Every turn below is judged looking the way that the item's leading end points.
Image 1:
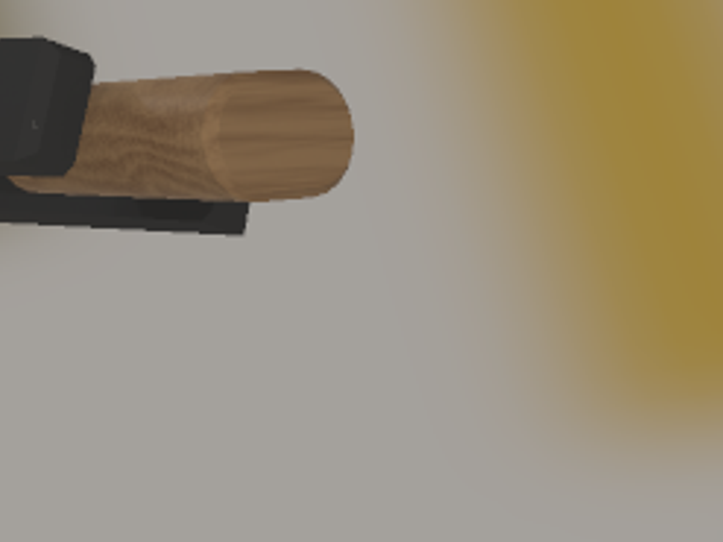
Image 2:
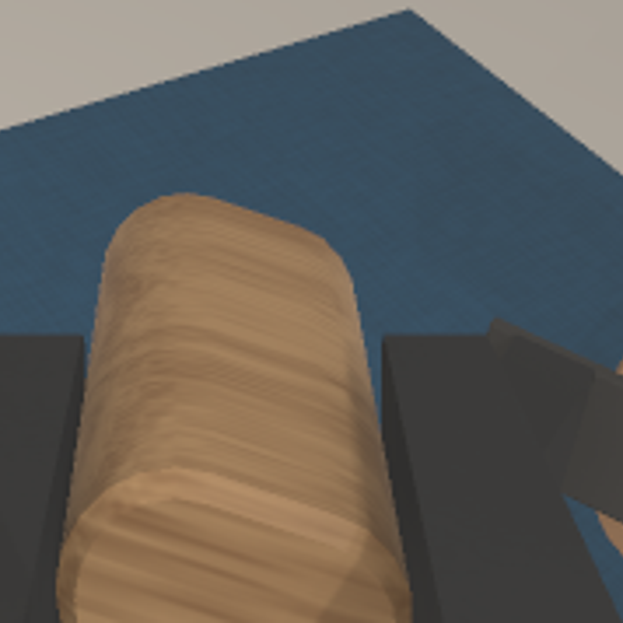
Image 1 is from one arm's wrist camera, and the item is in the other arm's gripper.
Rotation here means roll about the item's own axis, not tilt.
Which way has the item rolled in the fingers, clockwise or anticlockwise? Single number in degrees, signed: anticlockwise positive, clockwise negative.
-19
